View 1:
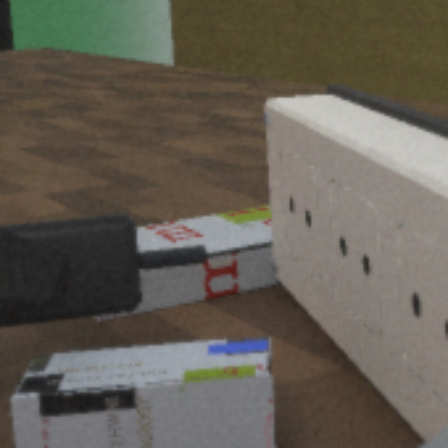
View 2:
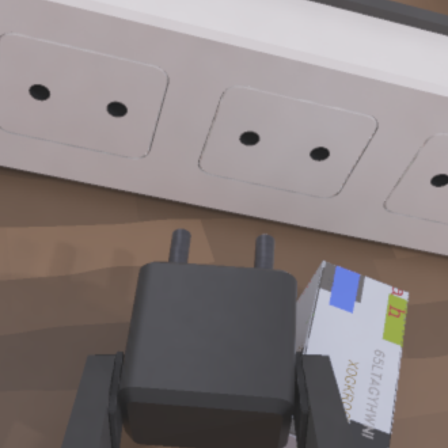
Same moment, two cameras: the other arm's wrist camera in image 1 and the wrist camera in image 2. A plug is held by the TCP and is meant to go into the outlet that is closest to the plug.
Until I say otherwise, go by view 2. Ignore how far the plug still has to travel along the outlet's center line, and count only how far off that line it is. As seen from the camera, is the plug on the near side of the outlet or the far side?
near

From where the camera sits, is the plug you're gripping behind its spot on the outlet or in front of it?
In front

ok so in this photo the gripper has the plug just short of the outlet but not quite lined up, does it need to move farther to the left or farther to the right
farther to the right

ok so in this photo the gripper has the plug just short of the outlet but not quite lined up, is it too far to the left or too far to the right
too far to the left

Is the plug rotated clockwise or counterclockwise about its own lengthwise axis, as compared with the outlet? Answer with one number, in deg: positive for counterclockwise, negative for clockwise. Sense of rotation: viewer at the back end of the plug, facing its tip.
14

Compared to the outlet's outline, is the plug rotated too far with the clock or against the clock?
against

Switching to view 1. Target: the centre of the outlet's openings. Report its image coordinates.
(354, 255)

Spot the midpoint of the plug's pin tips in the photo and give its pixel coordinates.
(201, 254)

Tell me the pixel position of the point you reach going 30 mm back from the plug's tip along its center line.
(71, 268)

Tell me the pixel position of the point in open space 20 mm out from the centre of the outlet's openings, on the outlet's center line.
(273, 266)

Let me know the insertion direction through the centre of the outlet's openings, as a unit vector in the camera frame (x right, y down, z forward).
[0.92, -0.08, 0.38]

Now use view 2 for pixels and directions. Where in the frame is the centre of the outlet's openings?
(285, 146)

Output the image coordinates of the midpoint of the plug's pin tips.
(223, 236)

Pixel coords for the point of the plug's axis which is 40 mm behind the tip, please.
(208, 392)

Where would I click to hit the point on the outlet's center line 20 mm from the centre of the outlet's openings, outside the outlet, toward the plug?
(286, 205)

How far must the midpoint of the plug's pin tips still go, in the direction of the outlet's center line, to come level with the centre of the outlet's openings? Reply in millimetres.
34.1 mm

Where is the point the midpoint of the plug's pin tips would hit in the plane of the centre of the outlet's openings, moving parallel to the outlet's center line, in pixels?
(227, 130)

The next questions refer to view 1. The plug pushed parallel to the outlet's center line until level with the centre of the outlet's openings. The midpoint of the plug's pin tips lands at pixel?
(336, 237)

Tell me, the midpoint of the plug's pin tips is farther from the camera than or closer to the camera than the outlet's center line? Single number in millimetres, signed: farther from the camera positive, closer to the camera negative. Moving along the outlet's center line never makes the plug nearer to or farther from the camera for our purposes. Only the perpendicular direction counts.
14.7
